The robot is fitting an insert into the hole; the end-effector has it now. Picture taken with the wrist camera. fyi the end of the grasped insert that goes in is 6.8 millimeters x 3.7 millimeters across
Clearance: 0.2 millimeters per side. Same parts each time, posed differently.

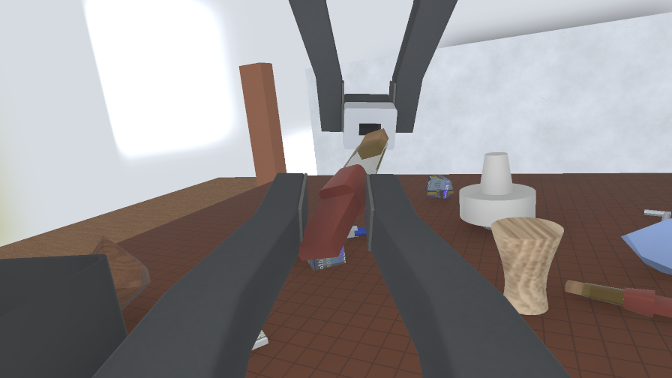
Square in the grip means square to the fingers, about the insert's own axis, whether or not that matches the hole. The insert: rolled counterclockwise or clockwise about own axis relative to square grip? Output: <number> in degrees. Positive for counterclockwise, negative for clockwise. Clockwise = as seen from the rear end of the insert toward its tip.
+30.9
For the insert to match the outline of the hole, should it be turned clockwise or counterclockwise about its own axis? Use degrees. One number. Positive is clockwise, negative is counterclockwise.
+28.4
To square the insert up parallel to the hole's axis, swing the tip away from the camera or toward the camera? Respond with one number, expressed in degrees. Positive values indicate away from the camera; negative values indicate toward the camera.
+7.0
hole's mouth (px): [369, 129]
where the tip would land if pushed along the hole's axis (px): [376, 131]
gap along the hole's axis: 4 mm

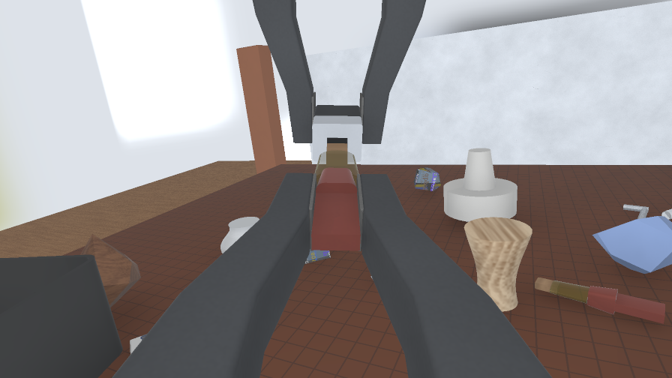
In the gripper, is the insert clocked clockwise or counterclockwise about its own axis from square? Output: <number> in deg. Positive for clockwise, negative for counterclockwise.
0.0
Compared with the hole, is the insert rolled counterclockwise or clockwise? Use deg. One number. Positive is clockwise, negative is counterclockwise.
0.0
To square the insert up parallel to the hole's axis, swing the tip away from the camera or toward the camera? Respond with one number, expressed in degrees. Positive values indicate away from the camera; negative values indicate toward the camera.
0.0
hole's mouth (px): [337, 143]
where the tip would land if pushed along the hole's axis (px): [337, 142]
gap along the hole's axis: 4 mm

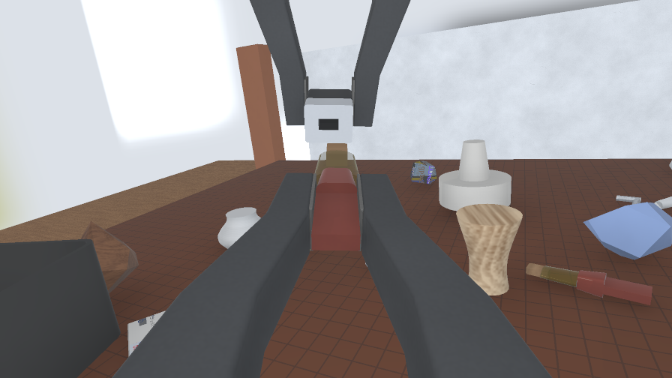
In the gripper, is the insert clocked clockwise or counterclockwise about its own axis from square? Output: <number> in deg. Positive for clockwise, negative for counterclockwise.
0.0
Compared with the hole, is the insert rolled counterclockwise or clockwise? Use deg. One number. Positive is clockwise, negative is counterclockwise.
0.0
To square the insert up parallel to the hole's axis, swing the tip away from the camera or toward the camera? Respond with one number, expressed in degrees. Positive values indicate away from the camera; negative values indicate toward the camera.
0.0
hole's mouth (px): [328, 124]
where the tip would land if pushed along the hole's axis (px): [337, 136]
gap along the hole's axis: 11 mm

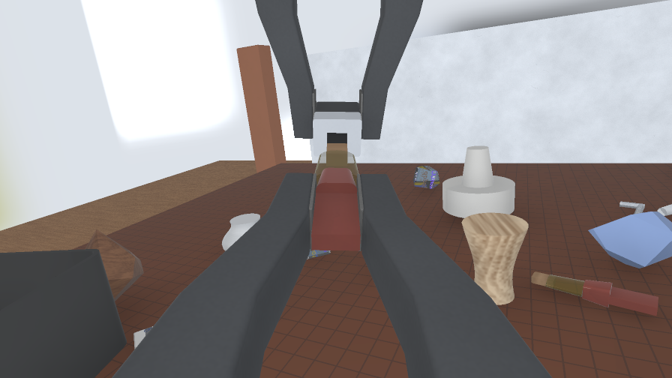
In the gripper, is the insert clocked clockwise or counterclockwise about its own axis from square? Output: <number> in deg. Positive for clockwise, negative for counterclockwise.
0.0
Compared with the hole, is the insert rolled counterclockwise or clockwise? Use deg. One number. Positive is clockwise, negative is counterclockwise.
0.0
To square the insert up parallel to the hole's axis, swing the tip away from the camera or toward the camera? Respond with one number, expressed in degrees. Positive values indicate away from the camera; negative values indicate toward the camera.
0.0
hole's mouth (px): [337, 138]
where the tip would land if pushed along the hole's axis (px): [337, 138]
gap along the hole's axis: 9 mm

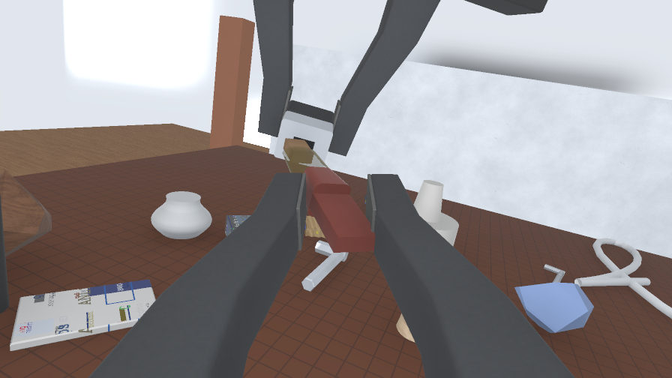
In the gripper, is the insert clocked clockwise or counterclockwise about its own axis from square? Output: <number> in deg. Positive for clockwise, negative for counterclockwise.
+15.6
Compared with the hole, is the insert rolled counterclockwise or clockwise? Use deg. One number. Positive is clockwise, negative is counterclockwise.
-1.2
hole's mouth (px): [303, 144]
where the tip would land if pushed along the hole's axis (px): [293, 141]
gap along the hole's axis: 1 mm
